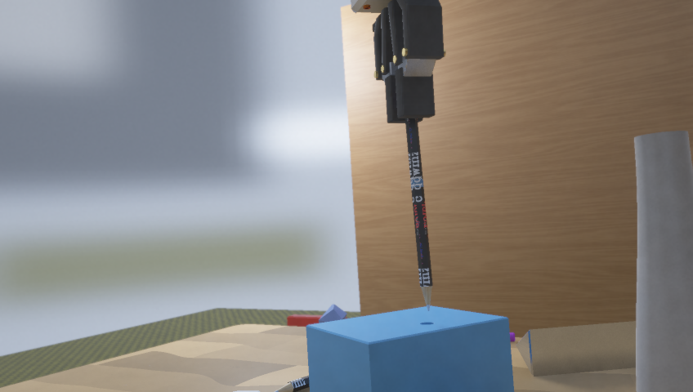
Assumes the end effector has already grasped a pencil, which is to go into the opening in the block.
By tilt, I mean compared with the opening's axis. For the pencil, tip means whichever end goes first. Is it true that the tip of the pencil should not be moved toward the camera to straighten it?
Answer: Yes

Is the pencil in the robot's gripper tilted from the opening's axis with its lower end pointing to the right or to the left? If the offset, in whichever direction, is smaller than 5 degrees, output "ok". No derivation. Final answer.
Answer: ok

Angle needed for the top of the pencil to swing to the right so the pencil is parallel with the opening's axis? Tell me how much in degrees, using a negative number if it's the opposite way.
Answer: 1.2

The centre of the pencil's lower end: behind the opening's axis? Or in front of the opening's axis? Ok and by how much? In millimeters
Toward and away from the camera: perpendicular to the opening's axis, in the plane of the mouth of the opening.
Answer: Hard to tell from this view: somewhere between 6.0 mm in front and 8.0 mm behind. A closer look or another angle would help.
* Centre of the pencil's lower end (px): [428, 310]
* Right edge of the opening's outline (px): [434, 323]
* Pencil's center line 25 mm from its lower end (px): [424, 268]
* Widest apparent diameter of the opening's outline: 14 px
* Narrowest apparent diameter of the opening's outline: 2 px
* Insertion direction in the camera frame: [0.06, 1.00, -0.05]
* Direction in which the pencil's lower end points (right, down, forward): [0.08, 0.99, -0.10]
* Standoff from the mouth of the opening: 7.2 mm
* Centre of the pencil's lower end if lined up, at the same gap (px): [426, 311]
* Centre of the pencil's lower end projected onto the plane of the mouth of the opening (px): [429, 323]
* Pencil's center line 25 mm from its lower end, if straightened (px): [425, 268]
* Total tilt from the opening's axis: 2.8 degrees
